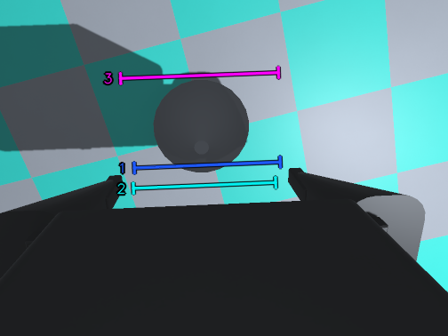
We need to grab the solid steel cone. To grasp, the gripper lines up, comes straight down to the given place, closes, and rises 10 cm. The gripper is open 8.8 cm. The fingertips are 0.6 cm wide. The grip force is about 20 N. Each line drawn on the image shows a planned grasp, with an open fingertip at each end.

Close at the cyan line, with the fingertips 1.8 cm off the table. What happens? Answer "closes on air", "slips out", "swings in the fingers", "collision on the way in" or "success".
closes on air
